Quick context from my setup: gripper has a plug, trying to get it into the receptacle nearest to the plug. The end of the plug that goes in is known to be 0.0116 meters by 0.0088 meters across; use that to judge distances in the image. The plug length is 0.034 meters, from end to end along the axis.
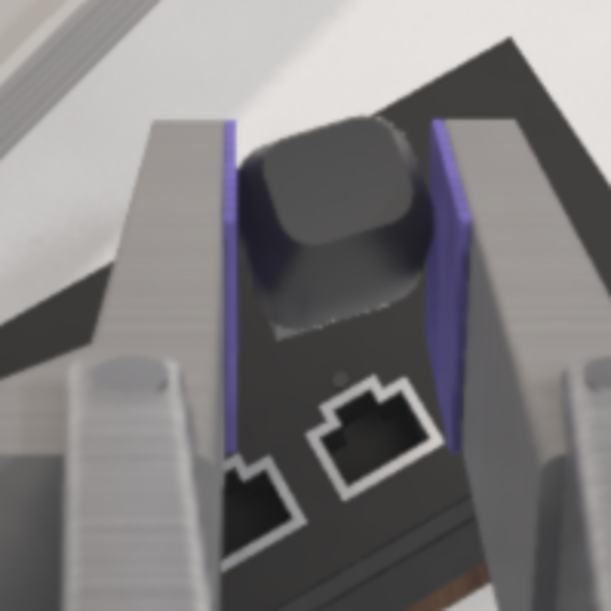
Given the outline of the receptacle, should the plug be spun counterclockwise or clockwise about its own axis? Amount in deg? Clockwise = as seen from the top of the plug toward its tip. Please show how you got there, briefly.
Across its tip, its midline runs from (265, 309) to (377, 274)
Matched to the receptacle, that would run from (270, 320) to (372, 264)
So it's rolled about 11° clockwise
Answer: counterclockwise, 11 deg

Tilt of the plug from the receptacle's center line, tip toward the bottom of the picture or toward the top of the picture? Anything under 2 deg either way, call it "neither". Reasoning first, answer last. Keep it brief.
Tip at (321, 292)
30 mm back along its center line: (335, 195)
If it were straight, that would be at (296, 203)
The difference has a component of 7.5 px toward the top of the picture
At about 11.55 px/mm, that's 7.5 / 11.55 = 0.6 mm
Its top leans asin(0.6 / 30) = 1° that way, so its tip points toward the bottom of the picture
Answer: neither

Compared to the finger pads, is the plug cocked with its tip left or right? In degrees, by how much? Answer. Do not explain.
0 deg

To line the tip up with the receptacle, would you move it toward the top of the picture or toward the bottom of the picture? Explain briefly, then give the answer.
Tip at (321, 292), receptacle at (374, 438)
Gap along the axis ≈ 61.0 mm
Pushed straight in, it lands at (355, 408)
Its miss has a component of 30.6 px toward the top of the picture
Scale that way ≈ 7.79 px/mm
Offset = 30.6 / 7.79 = 3.9 mm
Answer: down

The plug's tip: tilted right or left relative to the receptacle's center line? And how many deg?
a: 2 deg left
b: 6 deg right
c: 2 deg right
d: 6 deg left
d

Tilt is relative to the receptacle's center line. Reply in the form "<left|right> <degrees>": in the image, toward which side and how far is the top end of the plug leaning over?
right 6
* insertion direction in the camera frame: [0.11, 0.34, 0.94]
